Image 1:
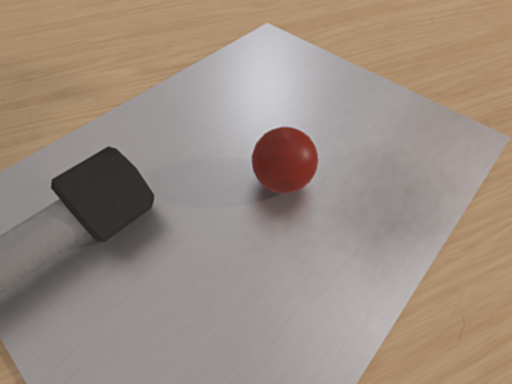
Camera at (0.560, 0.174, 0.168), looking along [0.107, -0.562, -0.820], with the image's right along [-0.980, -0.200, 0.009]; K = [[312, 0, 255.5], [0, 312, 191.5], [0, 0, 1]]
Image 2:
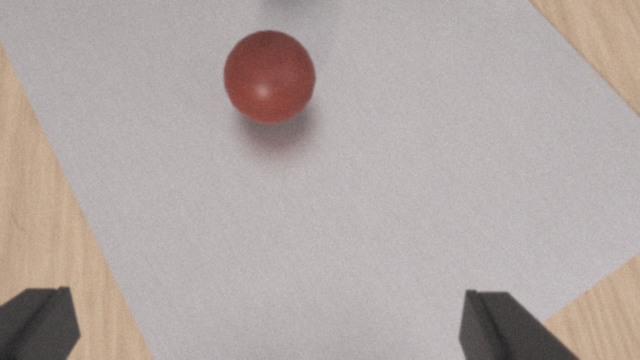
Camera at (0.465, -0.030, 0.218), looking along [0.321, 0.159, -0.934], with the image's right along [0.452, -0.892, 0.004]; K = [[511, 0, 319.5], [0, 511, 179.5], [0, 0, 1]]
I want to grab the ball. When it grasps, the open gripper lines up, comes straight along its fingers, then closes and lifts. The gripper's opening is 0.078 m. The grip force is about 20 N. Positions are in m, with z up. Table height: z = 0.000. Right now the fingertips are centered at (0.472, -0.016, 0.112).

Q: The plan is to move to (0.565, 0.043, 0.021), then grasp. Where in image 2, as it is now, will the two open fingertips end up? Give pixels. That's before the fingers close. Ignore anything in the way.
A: (183, 82) and (358, 84)

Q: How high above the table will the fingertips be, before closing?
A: 0.021 m

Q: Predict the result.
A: It's held firmly, and lifts cleanly.

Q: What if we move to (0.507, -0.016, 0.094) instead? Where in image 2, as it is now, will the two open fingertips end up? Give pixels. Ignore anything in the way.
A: (189, 193) and (493, 196)

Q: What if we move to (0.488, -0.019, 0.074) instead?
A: (177, 279) and (454, 281)

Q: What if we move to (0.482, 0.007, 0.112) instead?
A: (21, 216) and (381, 219)

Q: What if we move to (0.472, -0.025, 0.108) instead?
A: (120, 333) and (496, 335)

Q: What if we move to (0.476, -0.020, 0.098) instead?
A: (129, 310) and (467, 313)
